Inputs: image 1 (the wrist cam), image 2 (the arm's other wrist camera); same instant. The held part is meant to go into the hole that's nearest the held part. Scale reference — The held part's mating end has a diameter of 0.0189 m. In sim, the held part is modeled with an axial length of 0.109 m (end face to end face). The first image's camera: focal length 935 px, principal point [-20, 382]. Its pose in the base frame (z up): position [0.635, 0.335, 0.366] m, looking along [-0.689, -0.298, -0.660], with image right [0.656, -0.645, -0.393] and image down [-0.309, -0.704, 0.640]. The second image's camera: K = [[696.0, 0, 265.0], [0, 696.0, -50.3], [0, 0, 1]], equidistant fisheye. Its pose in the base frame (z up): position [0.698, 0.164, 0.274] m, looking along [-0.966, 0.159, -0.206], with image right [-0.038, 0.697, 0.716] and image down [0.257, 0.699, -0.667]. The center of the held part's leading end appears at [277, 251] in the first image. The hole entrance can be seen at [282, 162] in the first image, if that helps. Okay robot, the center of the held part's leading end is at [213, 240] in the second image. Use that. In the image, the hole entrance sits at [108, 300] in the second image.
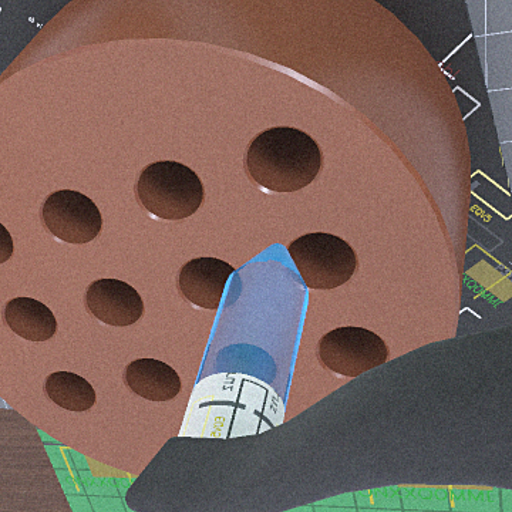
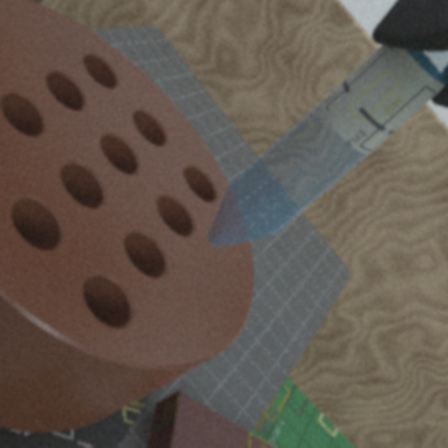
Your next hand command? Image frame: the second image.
Swing the held part's back end 3.0° down in the image, pivoting on its tip. Shift the held part 4 mm up in the image and 9 mm away from the camera. Then guide it straight in.
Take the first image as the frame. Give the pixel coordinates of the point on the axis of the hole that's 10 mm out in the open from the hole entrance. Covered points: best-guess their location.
[276, 179]
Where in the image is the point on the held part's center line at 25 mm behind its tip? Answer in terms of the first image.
[260, 316]
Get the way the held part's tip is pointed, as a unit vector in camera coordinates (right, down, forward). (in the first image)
[0.36, -0.68, 0.64]
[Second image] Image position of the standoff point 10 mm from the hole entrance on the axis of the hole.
[127, 287]
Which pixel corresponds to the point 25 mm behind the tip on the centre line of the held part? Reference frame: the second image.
[272, 192]
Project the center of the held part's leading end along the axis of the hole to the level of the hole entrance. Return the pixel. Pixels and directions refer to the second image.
[102, 318]
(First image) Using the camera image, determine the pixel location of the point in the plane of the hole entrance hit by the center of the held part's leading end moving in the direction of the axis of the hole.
[312, 146]
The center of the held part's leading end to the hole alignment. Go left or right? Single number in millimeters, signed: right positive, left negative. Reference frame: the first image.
-6
